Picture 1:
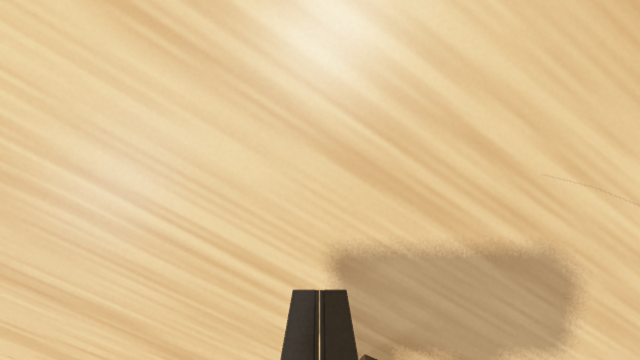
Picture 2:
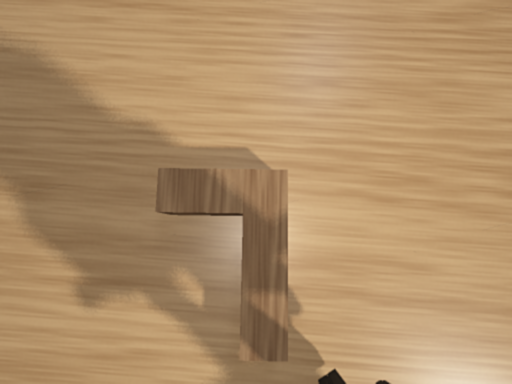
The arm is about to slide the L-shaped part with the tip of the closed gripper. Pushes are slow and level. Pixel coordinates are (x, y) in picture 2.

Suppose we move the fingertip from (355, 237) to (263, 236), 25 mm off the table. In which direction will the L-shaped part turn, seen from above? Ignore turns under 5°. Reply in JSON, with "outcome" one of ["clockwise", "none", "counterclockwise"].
{"outcome": "none"}
